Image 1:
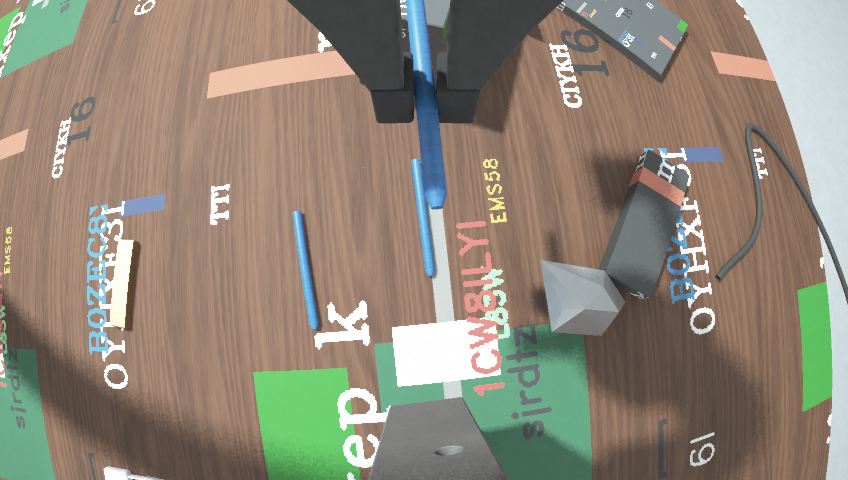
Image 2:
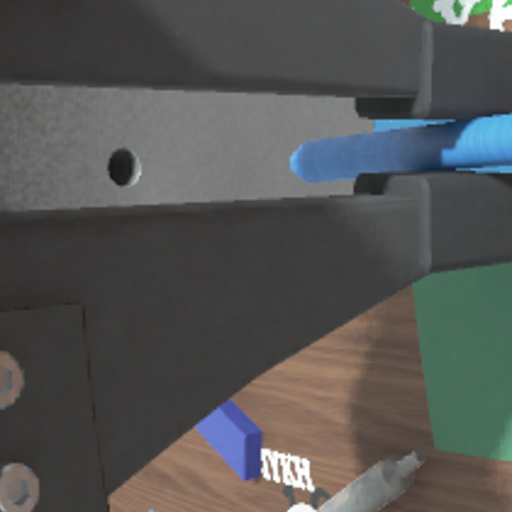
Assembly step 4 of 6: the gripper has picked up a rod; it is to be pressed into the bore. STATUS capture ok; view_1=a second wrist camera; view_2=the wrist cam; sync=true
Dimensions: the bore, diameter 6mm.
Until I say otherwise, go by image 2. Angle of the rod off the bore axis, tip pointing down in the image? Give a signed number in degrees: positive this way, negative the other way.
-2

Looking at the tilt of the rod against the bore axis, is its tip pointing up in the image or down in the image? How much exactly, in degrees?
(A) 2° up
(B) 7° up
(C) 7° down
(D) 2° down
A

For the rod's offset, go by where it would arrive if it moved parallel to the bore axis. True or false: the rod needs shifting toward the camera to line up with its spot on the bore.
True

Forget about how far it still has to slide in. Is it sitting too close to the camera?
No

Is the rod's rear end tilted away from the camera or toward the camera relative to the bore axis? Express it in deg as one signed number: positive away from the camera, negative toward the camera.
+1
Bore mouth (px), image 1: (448, 450)
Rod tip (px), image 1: (437, 207)
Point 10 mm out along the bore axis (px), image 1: (443, 407)
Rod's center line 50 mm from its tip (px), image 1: (418, 33)
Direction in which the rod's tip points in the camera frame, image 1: [0.09, 0.98, -0.19]
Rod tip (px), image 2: (298, 163)
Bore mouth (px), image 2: (124, 167)
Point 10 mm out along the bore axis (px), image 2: (146, 161)
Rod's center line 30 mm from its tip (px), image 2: (444, 146)
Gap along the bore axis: 54.1 mm
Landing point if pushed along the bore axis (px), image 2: (140, 195)
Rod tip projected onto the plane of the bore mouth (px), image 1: (468, 443)
